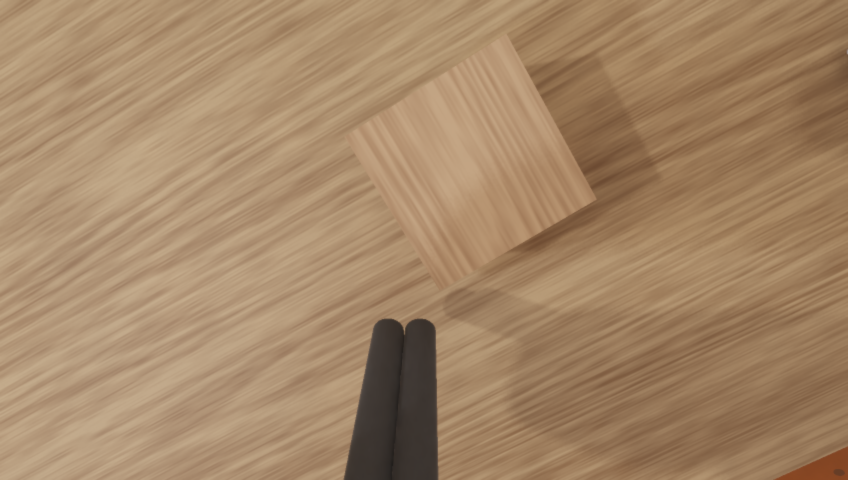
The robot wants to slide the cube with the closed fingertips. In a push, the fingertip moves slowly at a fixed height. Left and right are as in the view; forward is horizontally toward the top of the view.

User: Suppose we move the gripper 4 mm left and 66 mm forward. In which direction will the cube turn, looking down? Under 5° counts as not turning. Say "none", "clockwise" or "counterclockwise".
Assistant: clockwise
